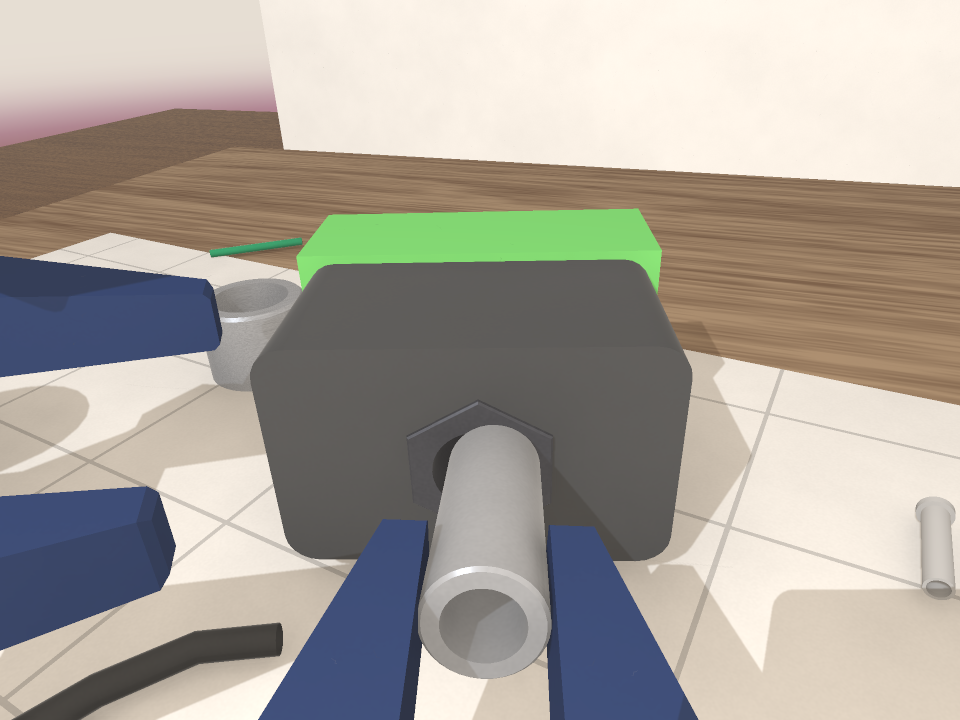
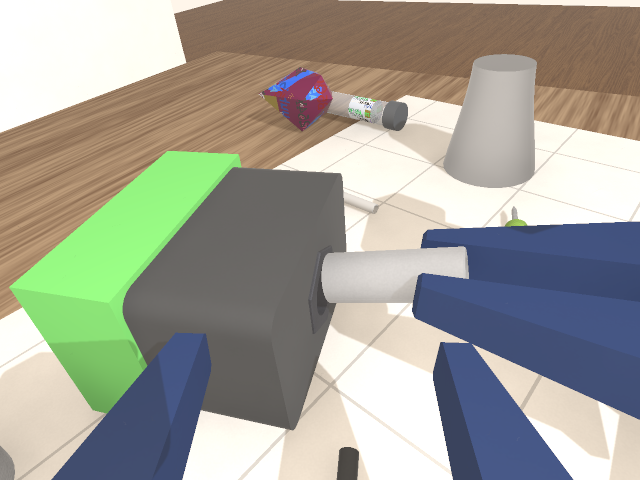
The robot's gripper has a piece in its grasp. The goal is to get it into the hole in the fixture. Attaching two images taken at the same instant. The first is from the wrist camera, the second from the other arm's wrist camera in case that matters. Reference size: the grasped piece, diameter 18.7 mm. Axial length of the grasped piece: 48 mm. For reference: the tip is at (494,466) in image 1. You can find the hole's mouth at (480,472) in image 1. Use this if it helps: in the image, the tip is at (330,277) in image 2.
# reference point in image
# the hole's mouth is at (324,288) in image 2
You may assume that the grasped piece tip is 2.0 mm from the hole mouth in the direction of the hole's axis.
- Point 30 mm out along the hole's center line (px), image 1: (473,582)
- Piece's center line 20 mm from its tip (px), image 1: (490,518)
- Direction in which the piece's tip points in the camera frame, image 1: [0.05, -0.30, 0.95]
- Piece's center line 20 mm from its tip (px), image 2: (383,276)
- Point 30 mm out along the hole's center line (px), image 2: (405,298)
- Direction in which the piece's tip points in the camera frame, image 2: [-0.93, 0.06, 0.37]
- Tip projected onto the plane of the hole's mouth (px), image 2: (325,277)
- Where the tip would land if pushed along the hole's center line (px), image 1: (494,461)
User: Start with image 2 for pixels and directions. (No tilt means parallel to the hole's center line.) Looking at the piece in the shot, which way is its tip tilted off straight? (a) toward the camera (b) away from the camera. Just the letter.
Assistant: b
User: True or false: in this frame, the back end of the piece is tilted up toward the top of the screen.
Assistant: True
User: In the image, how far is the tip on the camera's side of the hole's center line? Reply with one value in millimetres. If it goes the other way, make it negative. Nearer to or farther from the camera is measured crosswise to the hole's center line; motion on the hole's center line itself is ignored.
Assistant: -0.1
